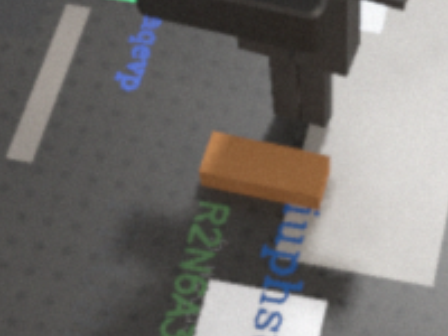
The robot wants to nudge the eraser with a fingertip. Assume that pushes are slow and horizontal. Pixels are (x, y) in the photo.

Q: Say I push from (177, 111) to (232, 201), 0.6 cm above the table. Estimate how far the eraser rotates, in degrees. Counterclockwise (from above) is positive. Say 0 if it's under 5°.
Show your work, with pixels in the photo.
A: In the photo, it goes mostly down.
The center of mass is at (265, 170).
The push's line passes left of the center of mass.
Pushing down, left of the center of mass, turns it counterclockwise.
Answer: 44
